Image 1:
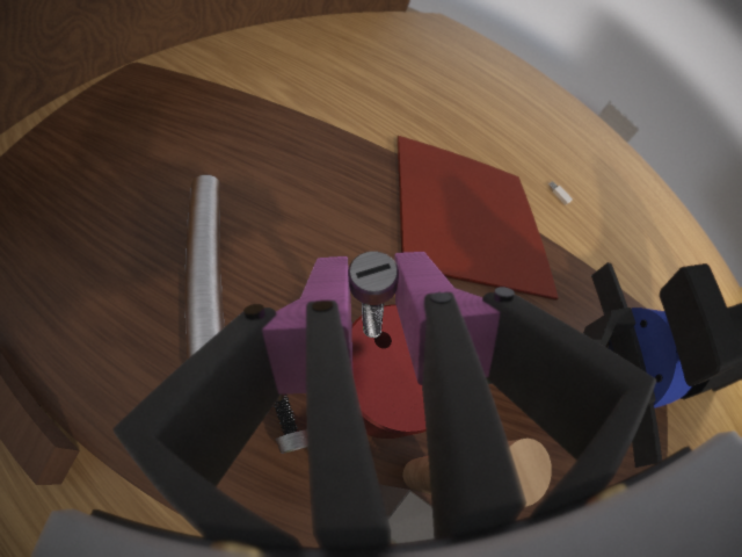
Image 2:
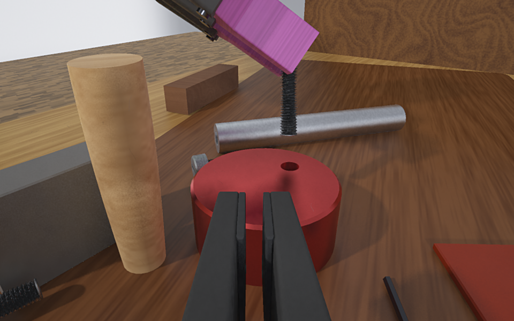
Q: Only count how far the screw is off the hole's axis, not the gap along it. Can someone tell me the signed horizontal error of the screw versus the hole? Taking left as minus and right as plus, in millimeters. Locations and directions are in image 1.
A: -8.4 mm

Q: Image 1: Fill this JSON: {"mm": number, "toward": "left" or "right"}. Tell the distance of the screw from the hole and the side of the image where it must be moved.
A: {"mm": 8.4, "toward": "right"}

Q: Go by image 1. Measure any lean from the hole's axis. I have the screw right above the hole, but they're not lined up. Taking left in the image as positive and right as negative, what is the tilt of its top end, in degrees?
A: 16°

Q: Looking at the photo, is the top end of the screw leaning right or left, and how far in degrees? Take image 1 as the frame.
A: Left, 16°
